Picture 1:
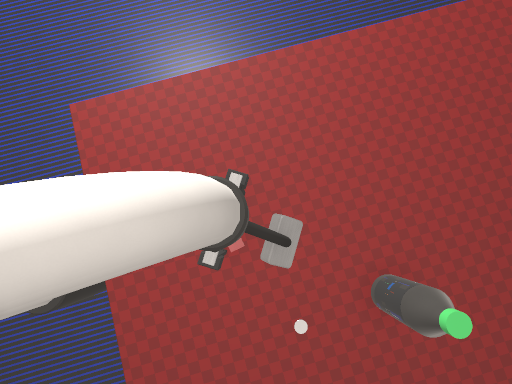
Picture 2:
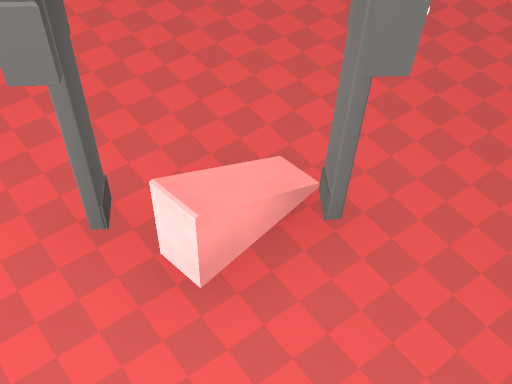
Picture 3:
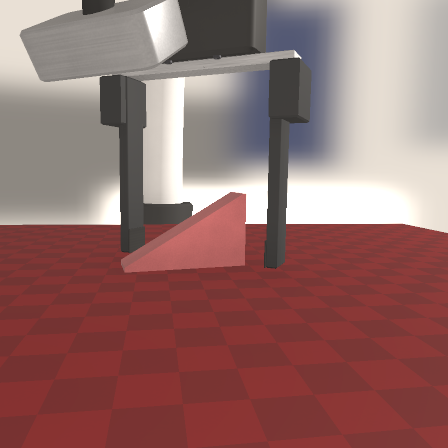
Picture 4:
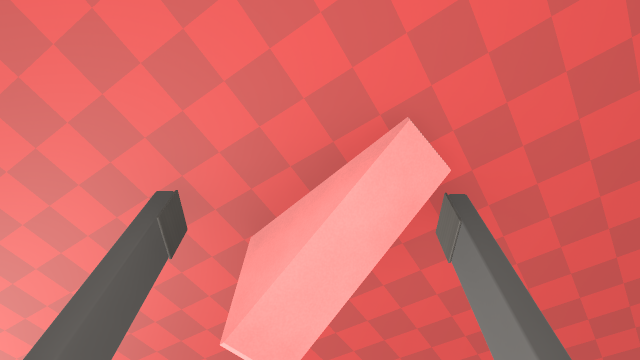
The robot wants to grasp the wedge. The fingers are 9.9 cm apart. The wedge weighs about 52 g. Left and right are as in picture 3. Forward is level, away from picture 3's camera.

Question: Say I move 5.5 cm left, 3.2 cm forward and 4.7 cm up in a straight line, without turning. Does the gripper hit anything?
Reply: Yes
